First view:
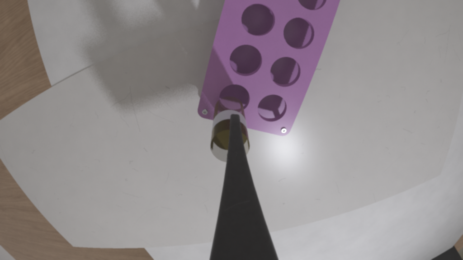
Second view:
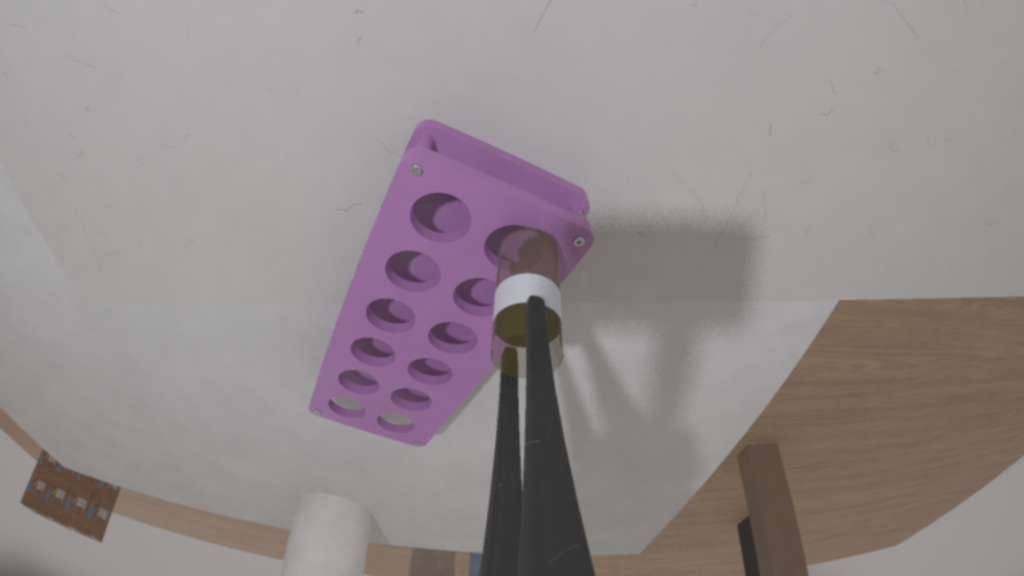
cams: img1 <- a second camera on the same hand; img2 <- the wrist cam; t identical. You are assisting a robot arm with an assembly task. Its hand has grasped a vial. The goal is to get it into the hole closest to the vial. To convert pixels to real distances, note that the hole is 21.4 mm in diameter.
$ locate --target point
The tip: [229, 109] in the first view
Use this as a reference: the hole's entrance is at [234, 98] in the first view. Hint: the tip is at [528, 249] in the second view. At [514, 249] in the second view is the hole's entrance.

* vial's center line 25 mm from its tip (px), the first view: [229, 126]
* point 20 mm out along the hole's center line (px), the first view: [235, 110]
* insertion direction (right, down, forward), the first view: [-0.03, -0.50, 0.87]
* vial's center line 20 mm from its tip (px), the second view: [527, 290]
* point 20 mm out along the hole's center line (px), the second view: [512, 288]
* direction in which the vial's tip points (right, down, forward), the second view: [0.02, -0.70, 0.71]
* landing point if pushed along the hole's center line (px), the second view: [528, 239]
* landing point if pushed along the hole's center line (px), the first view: [229, 106]

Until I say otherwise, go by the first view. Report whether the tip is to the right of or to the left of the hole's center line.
left

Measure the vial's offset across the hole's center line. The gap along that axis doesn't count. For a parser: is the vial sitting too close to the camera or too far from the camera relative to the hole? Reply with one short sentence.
It is too far from the camera.

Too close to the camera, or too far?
Too far.

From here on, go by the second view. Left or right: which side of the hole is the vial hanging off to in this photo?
right

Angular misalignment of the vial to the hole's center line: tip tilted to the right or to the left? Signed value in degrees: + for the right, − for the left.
0
